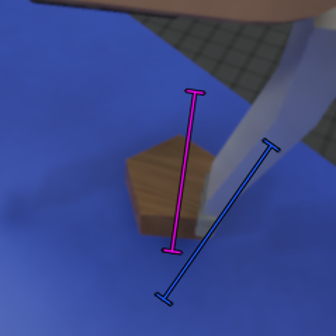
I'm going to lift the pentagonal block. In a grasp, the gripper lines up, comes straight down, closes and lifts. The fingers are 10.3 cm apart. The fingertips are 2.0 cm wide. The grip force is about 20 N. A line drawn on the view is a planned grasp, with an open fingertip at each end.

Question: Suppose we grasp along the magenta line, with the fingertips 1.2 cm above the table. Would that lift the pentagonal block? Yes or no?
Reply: Yes
